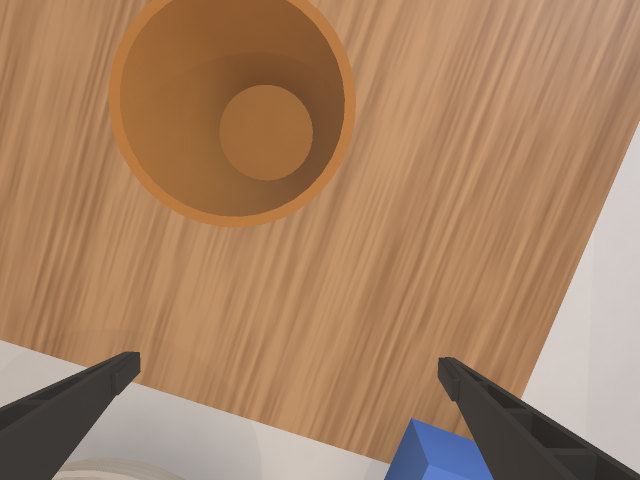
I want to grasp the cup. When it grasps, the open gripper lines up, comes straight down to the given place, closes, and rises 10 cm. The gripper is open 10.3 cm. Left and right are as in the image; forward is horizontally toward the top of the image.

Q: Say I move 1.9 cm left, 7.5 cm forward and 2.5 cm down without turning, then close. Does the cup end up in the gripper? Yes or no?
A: Yes
